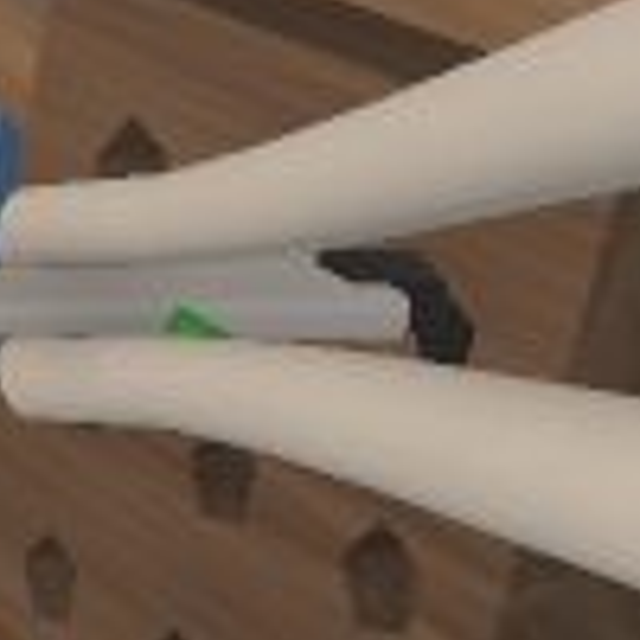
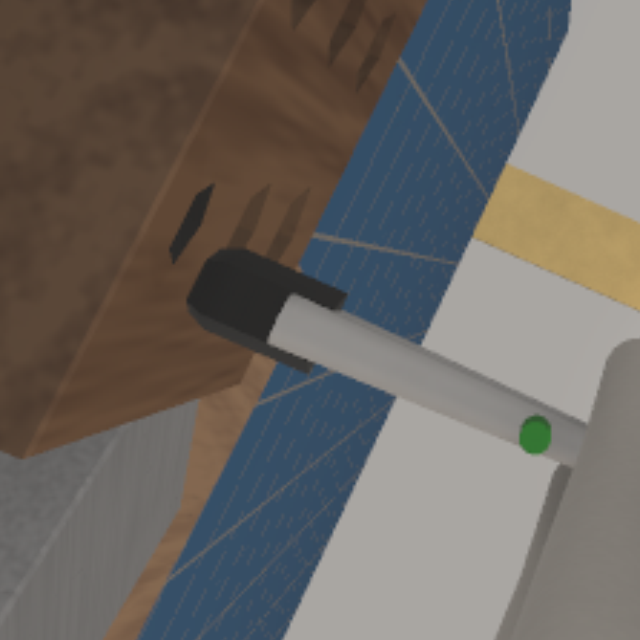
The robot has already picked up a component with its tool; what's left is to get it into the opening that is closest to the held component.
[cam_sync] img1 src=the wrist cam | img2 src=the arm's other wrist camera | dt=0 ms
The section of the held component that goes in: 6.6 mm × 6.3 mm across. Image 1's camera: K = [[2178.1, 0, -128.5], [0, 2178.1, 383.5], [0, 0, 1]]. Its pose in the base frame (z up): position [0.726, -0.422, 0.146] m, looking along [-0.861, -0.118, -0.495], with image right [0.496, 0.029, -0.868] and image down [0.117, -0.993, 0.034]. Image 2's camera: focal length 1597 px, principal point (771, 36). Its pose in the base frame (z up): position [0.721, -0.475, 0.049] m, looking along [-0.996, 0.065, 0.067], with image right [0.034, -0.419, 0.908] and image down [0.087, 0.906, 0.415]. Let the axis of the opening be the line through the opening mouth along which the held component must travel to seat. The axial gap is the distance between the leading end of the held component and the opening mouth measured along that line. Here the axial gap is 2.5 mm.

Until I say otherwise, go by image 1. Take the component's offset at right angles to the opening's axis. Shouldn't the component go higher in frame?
No
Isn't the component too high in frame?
Yes
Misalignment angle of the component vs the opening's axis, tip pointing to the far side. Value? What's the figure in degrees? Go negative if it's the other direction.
0
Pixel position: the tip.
(424, 294)
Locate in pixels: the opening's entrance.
(443, 339)
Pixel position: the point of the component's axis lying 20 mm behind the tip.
(220, 298)
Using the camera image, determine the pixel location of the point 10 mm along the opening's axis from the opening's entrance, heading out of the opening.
(345, 342)
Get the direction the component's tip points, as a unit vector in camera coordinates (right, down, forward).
[0.86, -0.03, 0.50]
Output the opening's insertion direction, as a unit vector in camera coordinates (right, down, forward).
[0.87, -0.03, 0.50]
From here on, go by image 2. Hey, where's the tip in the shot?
(202, 280)
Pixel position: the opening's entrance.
(191, 222)
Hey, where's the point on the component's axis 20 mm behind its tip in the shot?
(449, 387)
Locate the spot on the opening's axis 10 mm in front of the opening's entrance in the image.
(315, 276)
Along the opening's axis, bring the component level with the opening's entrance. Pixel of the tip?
(171, 266)
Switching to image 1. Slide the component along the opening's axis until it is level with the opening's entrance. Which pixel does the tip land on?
(448, 293)
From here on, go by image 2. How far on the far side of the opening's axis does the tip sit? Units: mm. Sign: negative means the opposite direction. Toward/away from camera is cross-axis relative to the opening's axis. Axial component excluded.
0.9
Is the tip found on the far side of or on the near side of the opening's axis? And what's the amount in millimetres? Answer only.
0.9 mm to the far side
